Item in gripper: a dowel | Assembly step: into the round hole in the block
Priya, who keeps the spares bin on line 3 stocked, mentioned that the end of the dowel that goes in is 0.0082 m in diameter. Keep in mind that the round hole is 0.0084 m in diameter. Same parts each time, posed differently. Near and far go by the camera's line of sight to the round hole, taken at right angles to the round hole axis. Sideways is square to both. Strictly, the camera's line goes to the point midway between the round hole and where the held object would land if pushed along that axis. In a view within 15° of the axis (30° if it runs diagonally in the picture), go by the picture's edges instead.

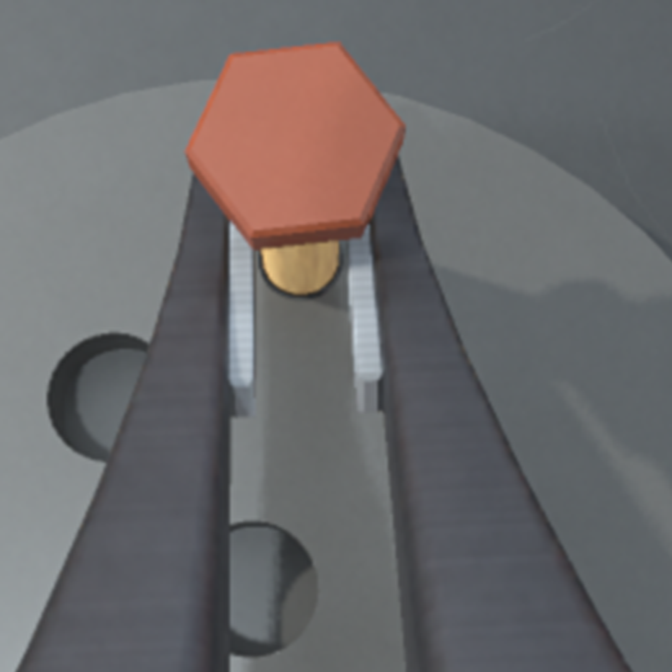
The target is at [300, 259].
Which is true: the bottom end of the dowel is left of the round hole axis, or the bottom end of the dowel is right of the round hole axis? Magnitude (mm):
0.0 mm
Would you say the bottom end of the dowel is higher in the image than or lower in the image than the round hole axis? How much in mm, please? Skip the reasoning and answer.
0.0 mm
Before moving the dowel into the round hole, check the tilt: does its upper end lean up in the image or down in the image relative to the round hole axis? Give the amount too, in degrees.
0.0°
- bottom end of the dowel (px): [300, 257]
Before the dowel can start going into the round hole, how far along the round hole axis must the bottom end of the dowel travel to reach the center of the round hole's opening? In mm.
Hard to tell when looking along the axis: roughly 0 to 16 mm. A side view would settle it.

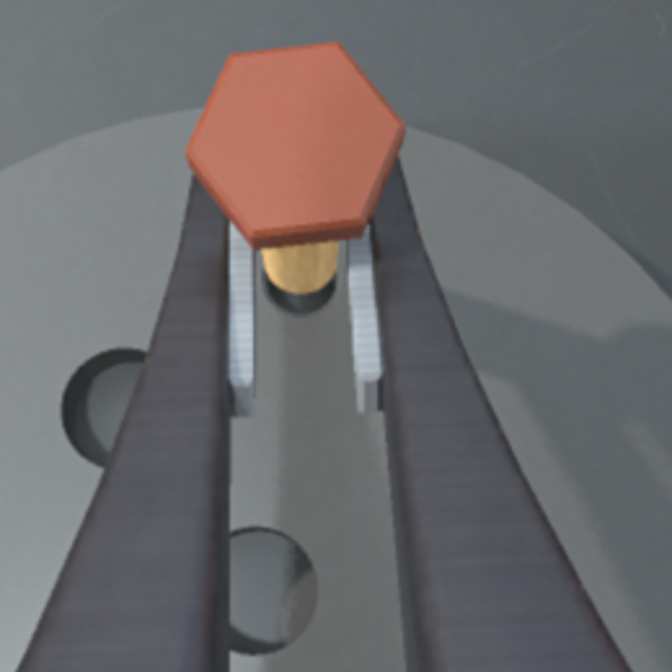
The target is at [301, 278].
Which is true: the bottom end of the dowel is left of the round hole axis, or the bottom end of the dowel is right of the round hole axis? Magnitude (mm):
0.0 mm
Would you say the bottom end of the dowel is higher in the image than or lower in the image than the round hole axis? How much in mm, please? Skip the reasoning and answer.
0.0 mm
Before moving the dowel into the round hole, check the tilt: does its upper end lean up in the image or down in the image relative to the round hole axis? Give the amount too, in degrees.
0.0°
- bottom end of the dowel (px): [300, 257]
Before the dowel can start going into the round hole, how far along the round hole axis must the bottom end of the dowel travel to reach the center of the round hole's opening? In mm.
Hard to tell when looking along the axis: roughly 7 to 27 mm. A side view would settle it.

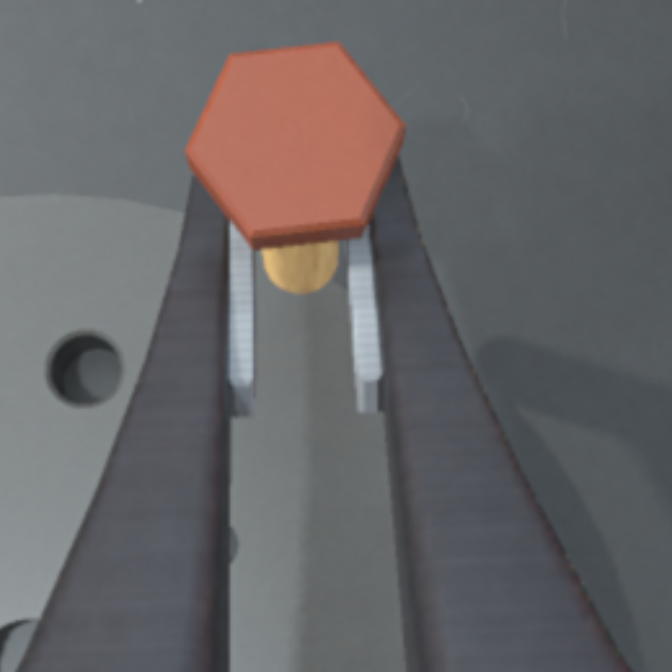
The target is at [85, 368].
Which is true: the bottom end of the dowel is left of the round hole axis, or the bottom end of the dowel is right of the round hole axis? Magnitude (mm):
25.6 mm right
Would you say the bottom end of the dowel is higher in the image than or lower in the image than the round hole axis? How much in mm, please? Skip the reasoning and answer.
10.3 mm higher
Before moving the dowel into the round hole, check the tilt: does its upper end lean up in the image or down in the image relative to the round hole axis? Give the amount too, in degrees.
0.0°
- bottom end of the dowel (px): [300, 257]
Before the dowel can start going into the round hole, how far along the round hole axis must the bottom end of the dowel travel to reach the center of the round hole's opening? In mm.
Hard to tell when looking along the axis: roughly 11 to 31 mm. A side view would settle it.

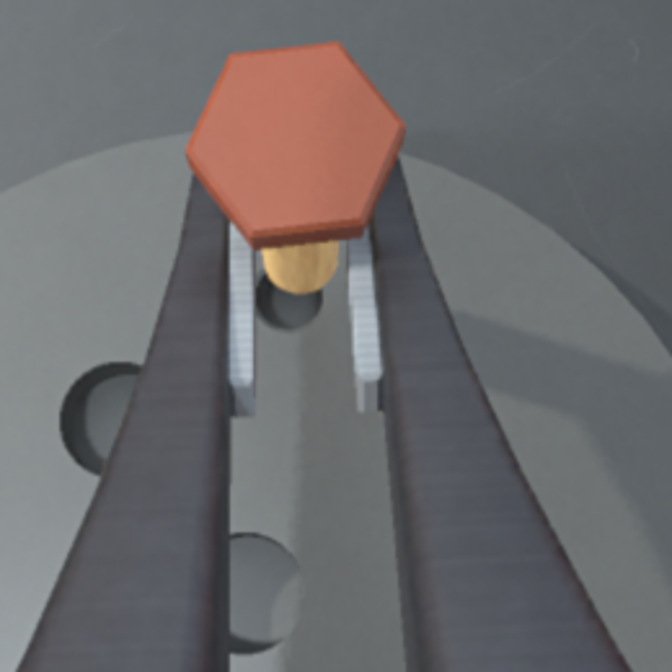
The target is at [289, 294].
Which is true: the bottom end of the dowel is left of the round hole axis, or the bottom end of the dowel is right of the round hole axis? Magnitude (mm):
1.6 mm right
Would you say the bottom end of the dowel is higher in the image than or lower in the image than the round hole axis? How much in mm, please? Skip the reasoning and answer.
0.1 mm higher
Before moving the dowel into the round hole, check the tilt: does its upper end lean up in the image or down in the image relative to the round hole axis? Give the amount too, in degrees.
0.0°
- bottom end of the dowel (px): [300, 257]
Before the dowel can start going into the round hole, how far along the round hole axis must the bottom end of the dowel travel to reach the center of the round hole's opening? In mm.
Hard to tell when looking along the axis: roughly 16 to 37 mm. A side view would settle it.

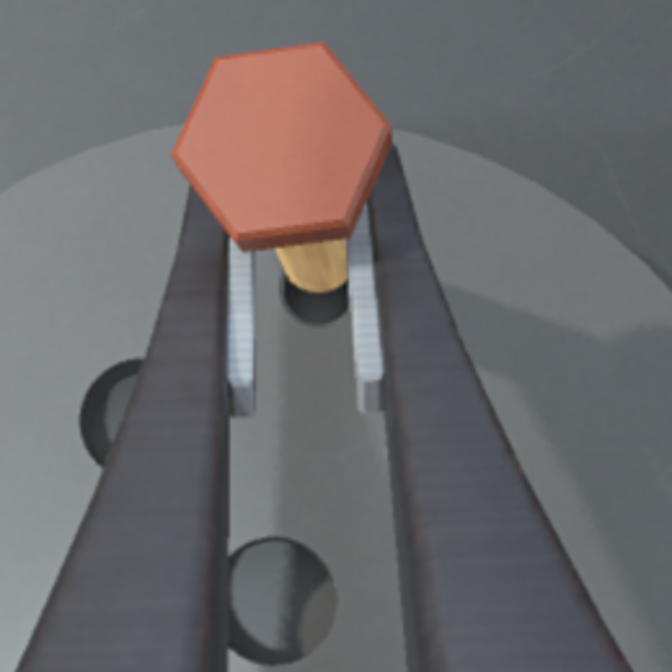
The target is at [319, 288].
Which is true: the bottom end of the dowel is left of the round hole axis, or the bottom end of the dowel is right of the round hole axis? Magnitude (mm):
0.1 mm left
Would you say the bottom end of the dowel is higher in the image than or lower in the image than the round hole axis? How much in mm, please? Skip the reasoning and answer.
1.3 mm higher
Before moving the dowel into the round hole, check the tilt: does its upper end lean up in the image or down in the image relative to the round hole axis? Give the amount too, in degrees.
0.4° down
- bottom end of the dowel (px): [319, 255]
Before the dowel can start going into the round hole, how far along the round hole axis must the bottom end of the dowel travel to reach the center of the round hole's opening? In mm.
Hard to tell when looking along the axis: roughly 8 to 27 mm. A side view would settle it.

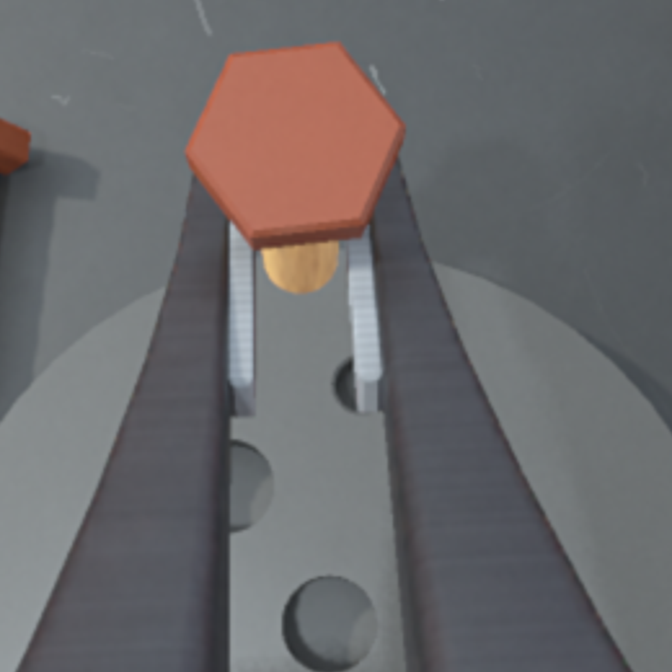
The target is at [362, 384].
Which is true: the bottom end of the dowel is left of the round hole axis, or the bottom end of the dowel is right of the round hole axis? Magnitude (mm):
6.4 mm left
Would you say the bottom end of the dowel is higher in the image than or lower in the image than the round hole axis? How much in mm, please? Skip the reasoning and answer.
3.9 mm higher
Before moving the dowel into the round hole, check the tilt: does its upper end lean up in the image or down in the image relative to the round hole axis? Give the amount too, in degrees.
0.1° up
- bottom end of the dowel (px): [300, 257]
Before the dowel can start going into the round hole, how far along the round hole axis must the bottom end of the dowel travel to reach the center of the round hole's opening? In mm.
Hard to tell when looking along the axis: roughly 66 to 91 mm. A side view would settle it.

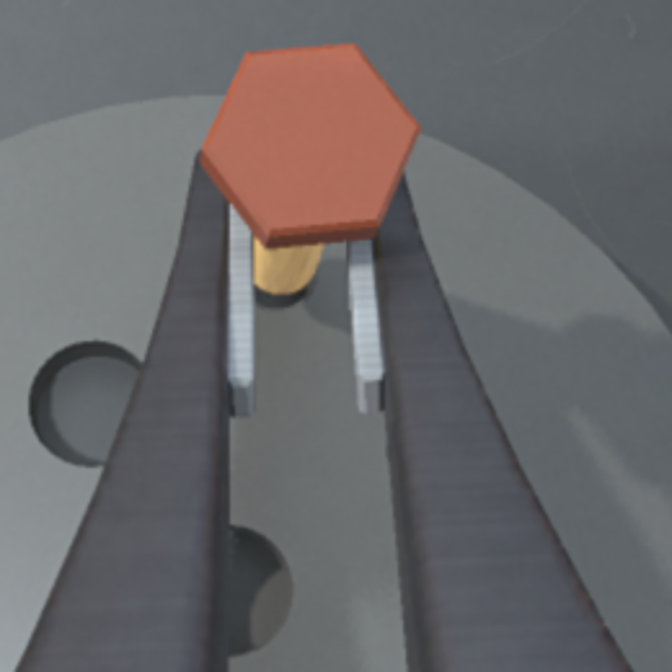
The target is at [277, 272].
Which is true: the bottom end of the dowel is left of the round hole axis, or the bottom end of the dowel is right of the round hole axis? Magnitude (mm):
0.0 mm
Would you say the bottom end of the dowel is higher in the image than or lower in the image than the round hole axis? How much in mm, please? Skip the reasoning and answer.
0.0 mm
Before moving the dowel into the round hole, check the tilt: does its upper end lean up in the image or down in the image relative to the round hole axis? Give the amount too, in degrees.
0.1° down
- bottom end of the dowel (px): [280, 257]
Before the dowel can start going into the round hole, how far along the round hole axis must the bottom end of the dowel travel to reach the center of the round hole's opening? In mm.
Hard to tell when looking along the axis: roughly 4 to 23 mm. A side view would settle it.

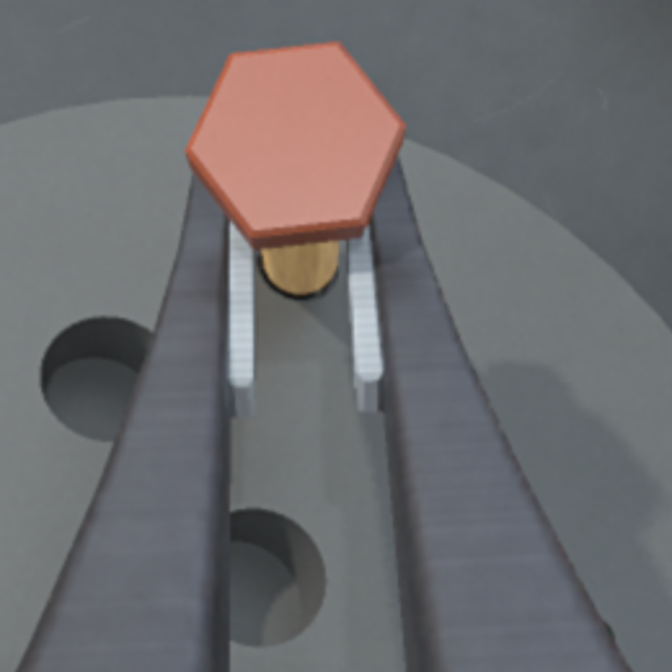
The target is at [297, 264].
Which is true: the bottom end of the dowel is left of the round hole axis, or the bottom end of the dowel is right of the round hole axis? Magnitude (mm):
0.0 mm
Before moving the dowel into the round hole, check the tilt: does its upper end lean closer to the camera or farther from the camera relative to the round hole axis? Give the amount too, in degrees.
19.9° closer
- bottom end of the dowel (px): [300, 257]
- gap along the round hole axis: 1.6 mm
